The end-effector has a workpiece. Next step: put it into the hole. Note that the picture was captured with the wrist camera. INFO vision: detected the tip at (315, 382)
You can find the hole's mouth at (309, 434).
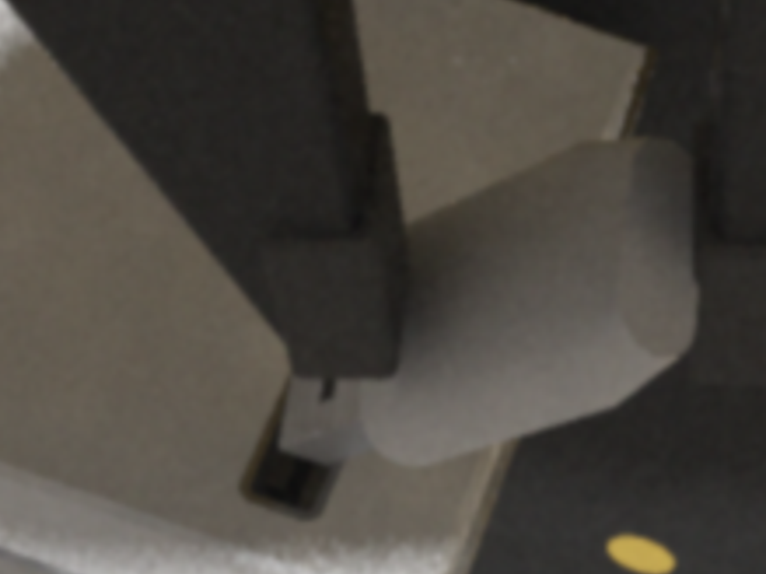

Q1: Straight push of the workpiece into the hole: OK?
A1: Not yet. Swing the workpiece's rear end 31.7° to the left and 10.3° away from the viewer, pivoting on its tip. Twist it 15.2° clockwise, as seen from its rear end. Then push it straight in.
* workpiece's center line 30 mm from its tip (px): (579, 278)
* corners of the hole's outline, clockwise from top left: (307, 358), (369, 380), (311, 514), (246, 491)
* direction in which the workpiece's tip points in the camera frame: [-0.68, 0.22, 0.70]
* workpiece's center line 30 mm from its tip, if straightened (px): (342, 143)
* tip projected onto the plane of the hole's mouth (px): (309, 436)
